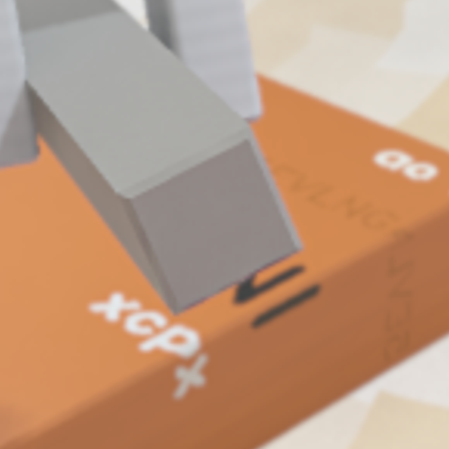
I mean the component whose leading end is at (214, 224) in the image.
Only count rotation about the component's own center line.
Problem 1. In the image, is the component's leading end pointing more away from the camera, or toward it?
toward
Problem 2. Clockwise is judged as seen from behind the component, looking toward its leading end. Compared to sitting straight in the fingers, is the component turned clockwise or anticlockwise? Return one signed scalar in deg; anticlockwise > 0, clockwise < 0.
-17
